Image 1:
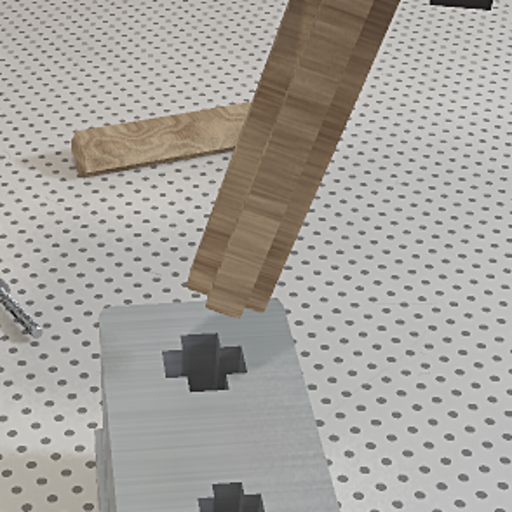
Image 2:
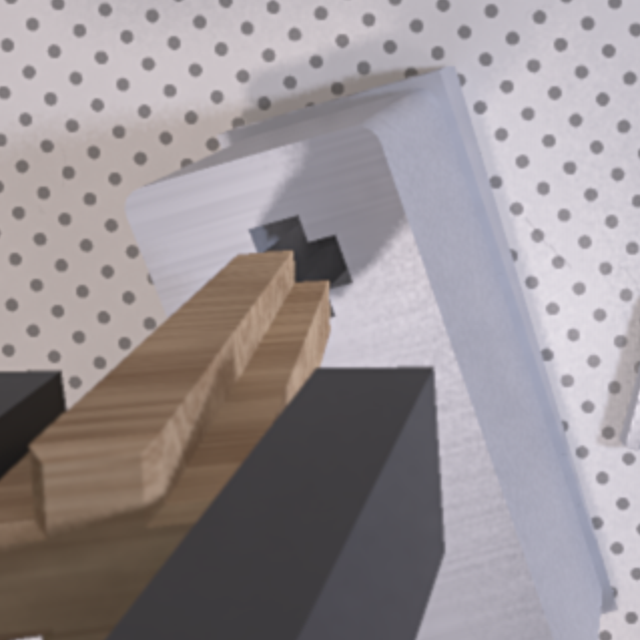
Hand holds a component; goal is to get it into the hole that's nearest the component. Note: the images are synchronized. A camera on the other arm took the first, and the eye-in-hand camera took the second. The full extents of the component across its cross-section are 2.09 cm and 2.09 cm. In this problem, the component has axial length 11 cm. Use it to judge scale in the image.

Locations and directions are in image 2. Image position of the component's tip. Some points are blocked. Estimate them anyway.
(269, 309)
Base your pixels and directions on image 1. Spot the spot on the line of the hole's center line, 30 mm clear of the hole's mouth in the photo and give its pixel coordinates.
(209, 277)
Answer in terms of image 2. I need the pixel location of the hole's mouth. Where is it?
(292, 273)
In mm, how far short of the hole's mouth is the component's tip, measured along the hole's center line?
24.3 mm
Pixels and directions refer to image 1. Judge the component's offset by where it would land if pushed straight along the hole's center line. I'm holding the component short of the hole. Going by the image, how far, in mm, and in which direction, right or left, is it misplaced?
4.3 mm, right
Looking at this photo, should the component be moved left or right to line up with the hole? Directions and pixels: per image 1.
It should be moved left.
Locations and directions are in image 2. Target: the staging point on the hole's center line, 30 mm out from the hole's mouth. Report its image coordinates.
(233, 326)
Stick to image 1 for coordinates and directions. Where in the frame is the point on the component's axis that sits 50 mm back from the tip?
(295, 118)
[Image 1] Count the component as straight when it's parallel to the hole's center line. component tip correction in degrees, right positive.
15
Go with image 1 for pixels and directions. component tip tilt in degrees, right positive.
-15
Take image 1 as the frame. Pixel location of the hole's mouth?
(204, 361)
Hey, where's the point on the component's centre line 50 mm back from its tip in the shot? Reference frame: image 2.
(224, 380)
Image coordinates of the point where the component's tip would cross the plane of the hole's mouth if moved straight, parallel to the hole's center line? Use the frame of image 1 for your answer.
(219, 361)
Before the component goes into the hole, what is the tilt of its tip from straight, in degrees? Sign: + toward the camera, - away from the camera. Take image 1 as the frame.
+7°
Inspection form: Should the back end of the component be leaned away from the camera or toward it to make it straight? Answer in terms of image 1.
The back end should be leaned 7° toward the camera.
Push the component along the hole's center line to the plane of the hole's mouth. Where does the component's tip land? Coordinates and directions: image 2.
(312, 268)
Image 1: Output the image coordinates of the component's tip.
(225, 294)
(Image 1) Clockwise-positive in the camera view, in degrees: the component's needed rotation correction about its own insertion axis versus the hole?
-16°
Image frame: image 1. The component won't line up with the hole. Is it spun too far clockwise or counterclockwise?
It's spun 16° too far clockwise.
